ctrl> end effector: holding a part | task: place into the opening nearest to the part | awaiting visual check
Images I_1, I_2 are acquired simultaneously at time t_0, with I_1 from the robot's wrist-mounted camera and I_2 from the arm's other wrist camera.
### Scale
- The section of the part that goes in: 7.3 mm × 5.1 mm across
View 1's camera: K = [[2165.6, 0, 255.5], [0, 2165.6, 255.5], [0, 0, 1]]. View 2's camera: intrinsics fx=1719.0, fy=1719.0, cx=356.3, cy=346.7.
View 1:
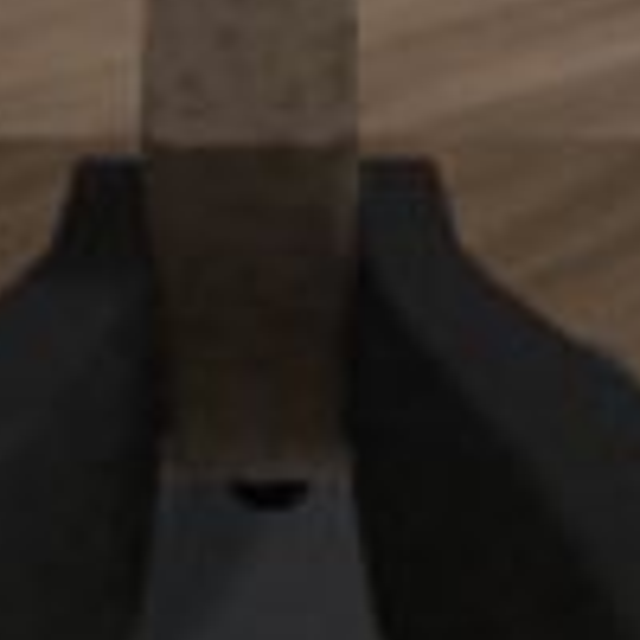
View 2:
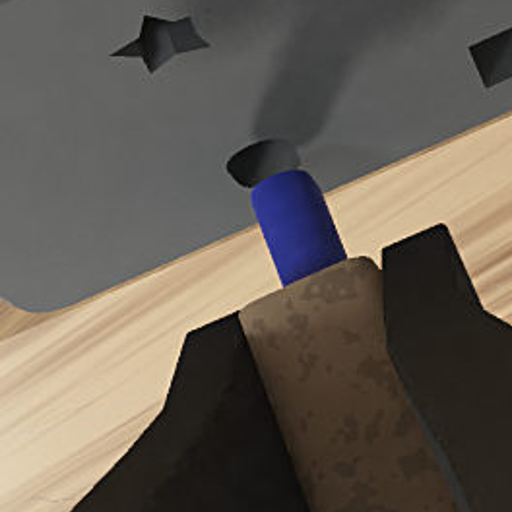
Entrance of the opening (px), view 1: [270, 461]
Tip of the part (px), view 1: [260, 435]
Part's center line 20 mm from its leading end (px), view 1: [256, 252]
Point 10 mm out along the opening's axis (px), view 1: [270, 379]
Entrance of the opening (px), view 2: [264, 163]
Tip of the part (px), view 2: [284, 192]
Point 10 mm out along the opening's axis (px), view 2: [306, 276]
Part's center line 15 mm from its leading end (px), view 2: [351, 364]
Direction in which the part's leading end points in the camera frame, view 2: [-0.34, -0.88, 0.33]
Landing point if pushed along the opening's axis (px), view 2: [273, 162]
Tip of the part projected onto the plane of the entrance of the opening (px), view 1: [260, 457]
